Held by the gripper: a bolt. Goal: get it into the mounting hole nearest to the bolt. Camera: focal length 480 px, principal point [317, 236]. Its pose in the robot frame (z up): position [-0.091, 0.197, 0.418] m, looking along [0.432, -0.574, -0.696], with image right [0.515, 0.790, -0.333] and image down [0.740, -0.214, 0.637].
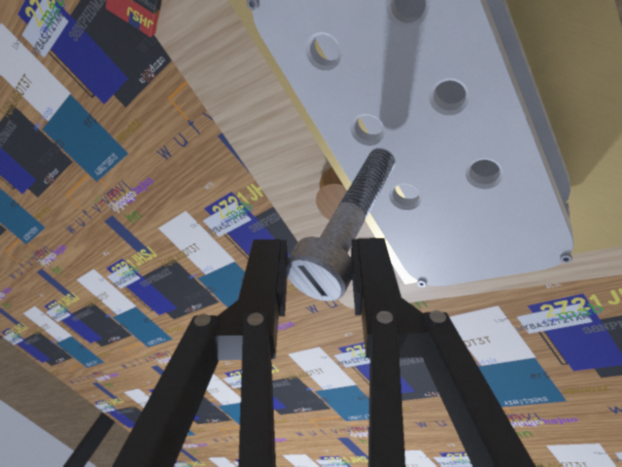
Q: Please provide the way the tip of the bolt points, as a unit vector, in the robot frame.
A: [-0.05, 0.14, -0.99]
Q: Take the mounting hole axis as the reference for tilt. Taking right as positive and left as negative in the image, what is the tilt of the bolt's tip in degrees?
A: 3.1°
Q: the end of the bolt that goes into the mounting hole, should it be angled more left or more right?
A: left
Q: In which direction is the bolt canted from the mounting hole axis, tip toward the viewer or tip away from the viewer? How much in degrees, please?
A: 8.1° toward
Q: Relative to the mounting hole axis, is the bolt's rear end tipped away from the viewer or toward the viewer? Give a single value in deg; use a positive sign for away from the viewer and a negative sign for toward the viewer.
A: 8.1
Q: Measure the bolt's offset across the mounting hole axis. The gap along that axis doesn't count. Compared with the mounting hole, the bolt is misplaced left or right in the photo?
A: Right
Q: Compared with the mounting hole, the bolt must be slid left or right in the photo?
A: Left
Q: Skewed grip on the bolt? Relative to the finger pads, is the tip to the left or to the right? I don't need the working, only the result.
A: right
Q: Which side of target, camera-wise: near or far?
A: Far.
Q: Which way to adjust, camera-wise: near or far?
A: Near.
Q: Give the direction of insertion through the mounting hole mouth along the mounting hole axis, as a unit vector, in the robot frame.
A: [0.00, 0.00, -1.00]
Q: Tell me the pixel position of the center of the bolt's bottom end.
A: [382, 158]
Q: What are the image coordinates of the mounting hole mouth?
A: [367, 130]
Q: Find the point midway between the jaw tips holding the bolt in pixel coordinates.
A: [319, 250]
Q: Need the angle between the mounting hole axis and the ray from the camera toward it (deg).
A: 32.3
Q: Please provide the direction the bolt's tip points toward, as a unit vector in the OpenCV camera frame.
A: [0.42, -0.69, 0.59]
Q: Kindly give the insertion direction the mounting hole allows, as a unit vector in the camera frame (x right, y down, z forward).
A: [0.33, -0.64, 0.70]
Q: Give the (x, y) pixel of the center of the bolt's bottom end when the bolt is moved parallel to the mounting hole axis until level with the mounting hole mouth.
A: [387, 146]
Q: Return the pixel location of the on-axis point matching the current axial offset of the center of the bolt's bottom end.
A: [361, 141]
